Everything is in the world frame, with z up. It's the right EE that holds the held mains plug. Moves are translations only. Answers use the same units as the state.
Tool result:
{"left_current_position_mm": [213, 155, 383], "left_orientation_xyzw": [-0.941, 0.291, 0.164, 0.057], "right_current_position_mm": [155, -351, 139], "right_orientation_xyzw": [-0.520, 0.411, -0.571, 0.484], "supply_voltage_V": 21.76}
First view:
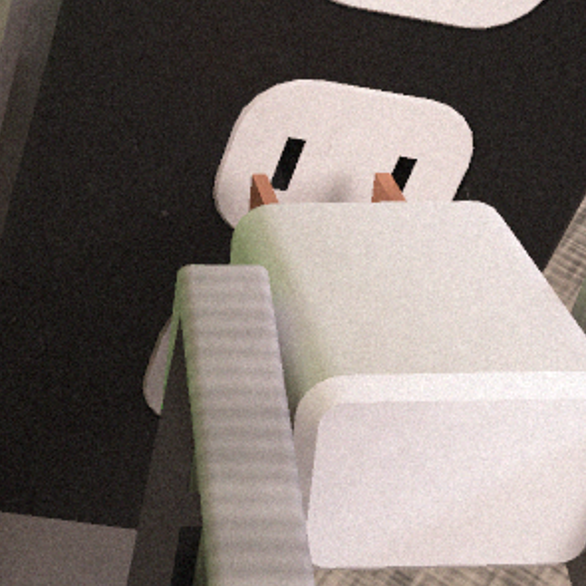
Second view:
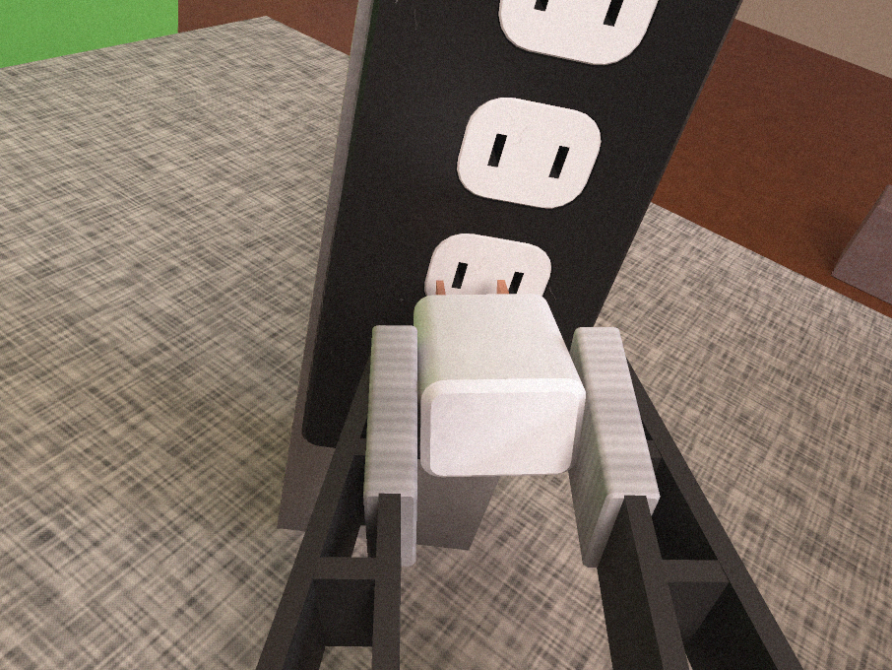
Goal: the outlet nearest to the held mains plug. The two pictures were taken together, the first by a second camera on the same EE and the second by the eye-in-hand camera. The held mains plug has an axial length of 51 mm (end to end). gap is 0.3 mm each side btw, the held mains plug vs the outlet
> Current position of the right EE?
[155, -351, 139]
